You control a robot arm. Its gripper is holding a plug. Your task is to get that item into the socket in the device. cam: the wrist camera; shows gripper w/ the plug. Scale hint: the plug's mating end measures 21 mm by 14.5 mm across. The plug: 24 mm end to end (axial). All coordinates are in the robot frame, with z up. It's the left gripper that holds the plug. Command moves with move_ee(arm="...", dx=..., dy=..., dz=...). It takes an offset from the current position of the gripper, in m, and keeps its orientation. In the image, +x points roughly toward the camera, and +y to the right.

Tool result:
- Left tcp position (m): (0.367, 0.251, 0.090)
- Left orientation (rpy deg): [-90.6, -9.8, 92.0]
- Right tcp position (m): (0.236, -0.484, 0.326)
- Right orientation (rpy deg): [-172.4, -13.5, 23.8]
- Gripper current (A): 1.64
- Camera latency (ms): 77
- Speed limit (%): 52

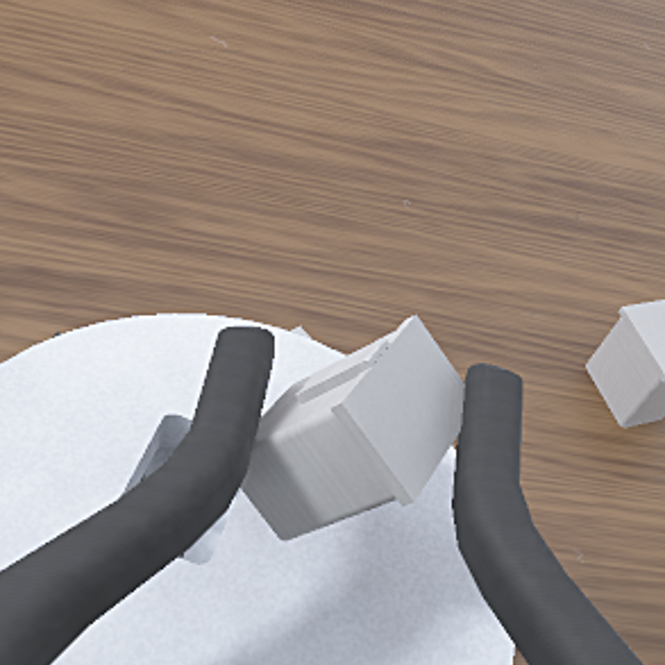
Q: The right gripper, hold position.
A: move_ee(arm="right", dx=0.000, dy=0.000, dz=0.000)
